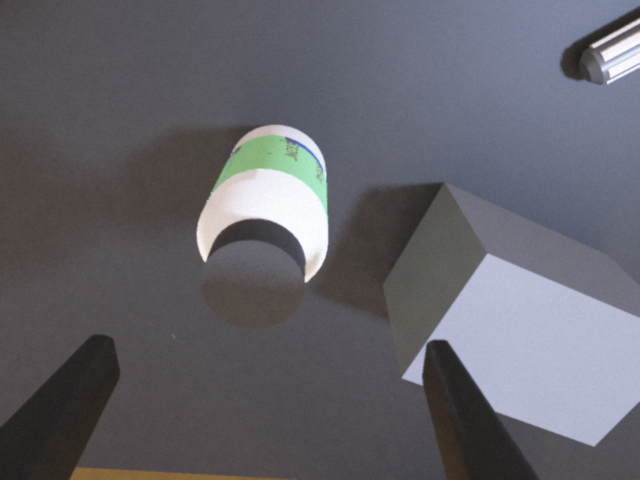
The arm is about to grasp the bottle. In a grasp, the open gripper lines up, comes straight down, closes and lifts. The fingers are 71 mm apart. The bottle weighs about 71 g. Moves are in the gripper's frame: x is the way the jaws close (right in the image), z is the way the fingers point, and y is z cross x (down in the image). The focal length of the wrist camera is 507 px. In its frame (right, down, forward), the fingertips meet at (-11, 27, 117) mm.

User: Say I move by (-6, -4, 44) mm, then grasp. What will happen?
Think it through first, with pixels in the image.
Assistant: Open fingertips: (146, 249) and (378, 253)
Their height above the table: 67 mm
Way in: clear.
The fingers overlap it by 21 mm from their tips.
Width at the pads: 33 mm
Once gripped, the pads press on it about 30° from head-on.
Weight: about 71 g
Center of mass: (268, 211), 1 mm horizontally from the middle of where it's gripped
The pads can hold that.
Answer: It's held firmly, and lifts cleanly.

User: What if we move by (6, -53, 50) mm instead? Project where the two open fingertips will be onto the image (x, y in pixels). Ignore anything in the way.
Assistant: (171, 79) and (433, 84)
